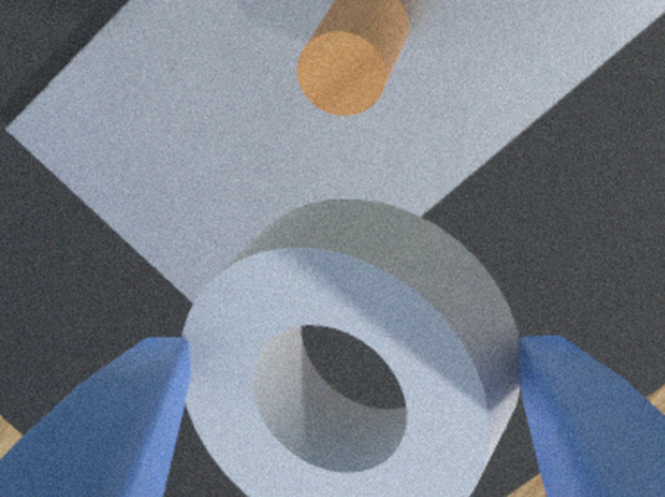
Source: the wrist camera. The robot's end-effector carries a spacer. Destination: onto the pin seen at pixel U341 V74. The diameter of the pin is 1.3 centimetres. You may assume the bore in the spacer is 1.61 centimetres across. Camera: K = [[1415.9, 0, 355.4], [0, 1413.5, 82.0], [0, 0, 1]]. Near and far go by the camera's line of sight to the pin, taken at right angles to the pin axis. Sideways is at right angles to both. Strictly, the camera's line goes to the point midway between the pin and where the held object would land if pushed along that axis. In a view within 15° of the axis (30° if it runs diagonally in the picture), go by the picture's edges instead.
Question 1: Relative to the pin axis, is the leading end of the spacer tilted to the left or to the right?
Right
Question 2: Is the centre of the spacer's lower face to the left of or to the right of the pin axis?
Right
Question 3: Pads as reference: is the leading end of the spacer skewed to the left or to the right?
Right
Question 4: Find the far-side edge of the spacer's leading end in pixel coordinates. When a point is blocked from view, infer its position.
(321, 451)
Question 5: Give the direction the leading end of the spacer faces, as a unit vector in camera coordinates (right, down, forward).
[0.36, -0.32, 0.87]
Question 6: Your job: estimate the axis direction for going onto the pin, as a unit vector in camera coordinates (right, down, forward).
[0.18, -0.36, 0.92]
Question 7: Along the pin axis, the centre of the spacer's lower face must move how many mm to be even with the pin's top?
61.2 mm
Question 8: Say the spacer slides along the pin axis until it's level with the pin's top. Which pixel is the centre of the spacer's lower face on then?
(445, 116)
